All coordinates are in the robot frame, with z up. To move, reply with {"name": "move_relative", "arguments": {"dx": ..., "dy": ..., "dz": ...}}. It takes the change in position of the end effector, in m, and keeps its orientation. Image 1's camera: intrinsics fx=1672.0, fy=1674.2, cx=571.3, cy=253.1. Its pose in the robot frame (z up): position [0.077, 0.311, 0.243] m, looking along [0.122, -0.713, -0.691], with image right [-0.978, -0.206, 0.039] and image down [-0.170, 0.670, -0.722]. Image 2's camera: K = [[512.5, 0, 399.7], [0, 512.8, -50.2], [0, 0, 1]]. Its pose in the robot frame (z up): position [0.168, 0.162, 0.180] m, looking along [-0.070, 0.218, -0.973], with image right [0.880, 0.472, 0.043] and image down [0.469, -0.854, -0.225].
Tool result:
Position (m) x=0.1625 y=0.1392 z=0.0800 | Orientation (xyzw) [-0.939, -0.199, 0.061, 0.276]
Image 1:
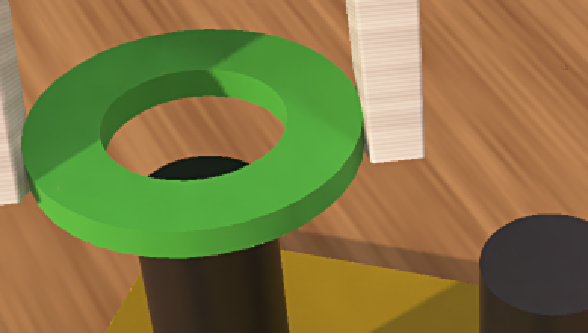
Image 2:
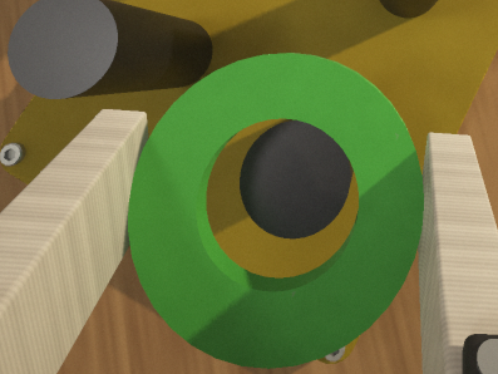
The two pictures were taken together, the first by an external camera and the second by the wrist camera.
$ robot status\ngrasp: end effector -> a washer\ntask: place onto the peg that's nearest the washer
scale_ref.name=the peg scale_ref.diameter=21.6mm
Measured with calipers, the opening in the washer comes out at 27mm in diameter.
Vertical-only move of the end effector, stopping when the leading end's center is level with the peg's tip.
{"name": "move_relative", "arguments": {"dx": 0.0000, "dy": 0.0000, "dz": -0.0095}}
